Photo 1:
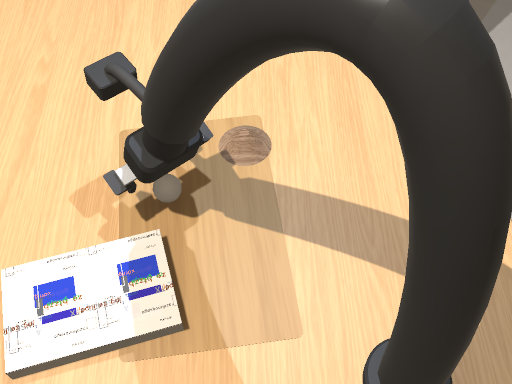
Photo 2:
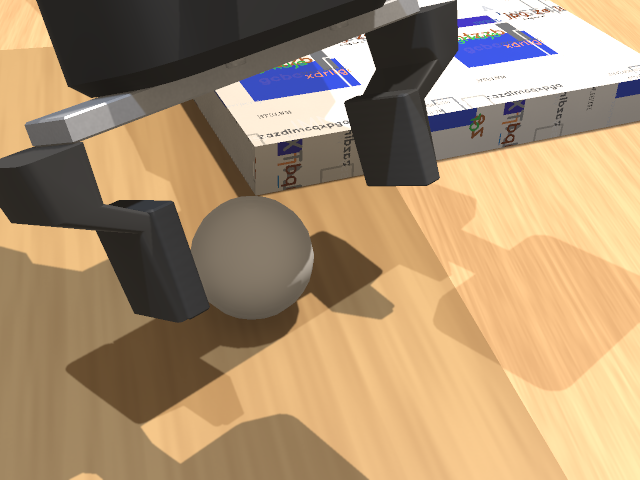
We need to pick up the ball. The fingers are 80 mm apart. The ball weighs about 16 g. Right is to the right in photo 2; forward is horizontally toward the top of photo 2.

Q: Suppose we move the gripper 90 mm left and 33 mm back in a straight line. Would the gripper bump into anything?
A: Yes.
